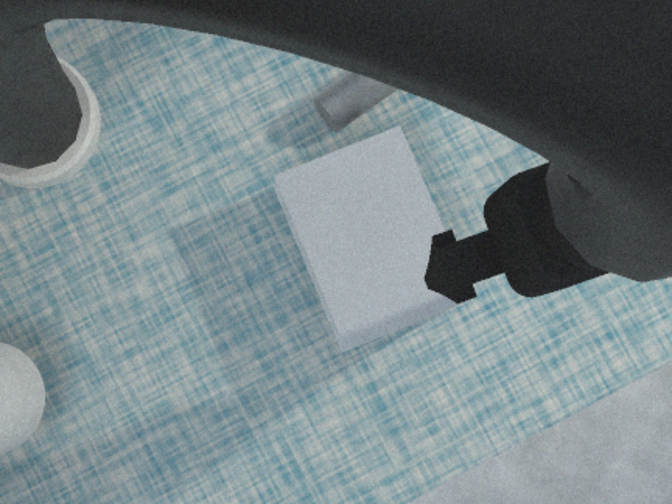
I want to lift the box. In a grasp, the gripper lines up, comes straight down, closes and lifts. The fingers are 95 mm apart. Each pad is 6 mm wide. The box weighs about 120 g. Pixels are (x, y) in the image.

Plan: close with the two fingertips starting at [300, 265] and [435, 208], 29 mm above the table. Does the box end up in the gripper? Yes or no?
Yes
